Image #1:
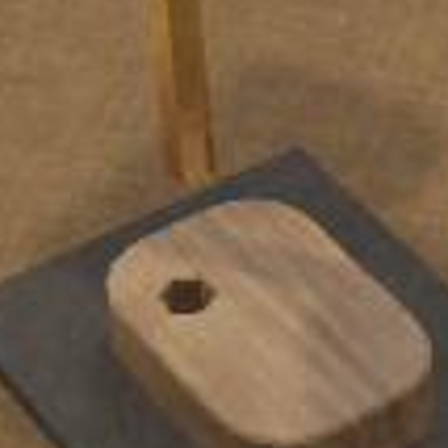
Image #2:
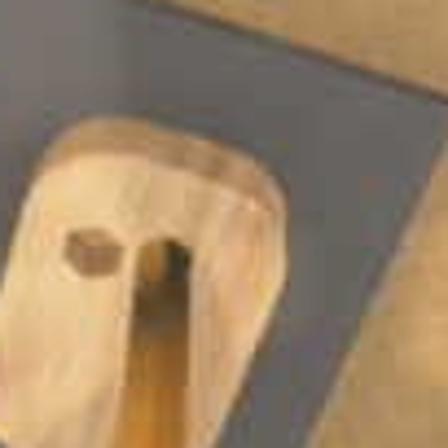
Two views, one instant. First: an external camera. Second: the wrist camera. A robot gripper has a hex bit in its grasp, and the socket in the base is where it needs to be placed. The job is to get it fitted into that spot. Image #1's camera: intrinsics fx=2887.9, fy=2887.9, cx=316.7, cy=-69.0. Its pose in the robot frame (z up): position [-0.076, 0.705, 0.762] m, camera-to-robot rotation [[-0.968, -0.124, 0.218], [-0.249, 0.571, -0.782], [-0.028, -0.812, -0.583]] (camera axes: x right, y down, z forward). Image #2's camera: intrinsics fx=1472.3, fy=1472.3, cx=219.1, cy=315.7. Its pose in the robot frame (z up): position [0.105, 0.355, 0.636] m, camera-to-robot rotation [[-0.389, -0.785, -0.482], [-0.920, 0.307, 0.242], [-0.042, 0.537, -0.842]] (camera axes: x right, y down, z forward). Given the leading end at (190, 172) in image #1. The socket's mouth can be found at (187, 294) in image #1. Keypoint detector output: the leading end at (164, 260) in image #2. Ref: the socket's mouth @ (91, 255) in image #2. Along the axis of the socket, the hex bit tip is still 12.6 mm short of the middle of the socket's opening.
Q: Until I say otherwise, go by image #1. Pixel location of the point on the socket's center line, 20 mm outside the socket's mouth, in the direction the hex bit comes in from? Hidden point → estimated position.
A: (179, 189)
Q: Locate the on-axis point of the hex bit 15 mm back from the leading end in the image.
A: (183, 88)
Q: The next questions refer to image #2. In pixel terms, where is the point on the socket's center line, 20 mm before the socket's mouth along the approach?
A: (71, 342)
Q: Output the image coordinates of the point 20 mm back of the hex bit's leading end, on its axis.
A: (157, 346)
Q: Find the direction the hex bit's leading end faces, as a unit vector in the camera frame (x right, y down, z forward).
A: [0.00, -0.48, 0.88]
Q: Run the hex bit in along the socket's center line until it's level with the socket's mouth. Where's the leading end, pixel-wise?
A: (171, 208)
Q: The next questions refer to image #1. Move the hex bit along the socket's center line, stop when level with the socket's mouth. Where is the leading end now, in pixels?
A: (195, 237)
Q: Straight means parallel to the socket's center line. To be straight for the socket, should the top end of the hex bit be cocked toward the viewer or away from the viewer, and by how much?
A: Toward the viewer, 4°
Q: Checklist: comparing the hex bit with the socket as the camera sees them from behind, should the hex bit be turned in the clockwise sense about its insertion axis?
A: Yes
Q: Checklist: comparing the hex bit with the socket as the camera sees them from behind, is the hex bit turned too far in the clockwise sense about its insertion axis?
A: No
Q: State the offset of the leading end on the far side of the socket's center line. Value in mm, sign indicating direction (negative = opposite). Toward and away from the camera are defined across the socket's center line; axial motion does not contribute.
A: 12.2
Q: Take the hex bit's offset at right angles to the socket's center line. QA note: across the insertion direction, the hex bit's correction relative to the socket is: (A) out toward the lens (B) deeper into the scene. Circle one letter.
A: A
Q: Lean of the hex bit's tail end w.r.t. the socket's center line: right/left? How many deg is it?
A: left, 1°
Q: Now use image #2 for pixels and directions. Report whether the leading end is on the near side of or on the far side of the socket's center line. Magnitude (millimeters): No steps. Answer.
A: near side, 8.7 mm
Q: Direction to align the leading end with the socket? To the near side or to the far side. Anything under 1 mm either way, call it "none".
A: far side
